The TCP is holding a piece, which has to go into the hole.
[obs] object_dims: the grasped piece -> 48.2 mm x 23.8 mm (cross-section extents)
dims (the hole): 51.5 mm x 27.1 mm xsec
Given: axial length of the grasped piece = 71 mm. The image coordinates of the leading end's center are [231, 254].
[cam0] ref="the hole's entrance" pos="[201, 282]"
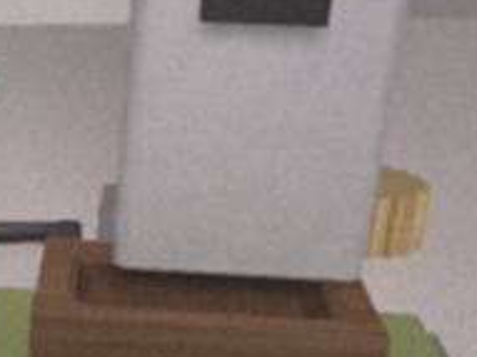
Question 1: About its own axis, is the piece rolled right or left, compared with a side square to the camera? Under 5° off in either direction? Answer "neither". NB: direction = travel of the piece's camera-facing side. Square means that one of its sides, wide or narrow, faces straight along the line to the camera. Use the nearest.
Right
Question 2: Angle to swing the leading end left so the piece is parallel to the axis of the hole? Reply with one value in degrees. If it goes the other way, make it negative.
0.0
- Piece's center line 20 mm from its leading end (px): [243, 159]
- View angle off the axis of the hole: 68.1°
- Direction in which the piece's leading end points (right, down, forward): [-0.02, 0.91, 0.42]
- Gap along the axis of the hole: 6.8 mm
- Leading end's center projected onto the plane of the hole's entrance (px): [228, 284]
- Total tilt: 0.0°
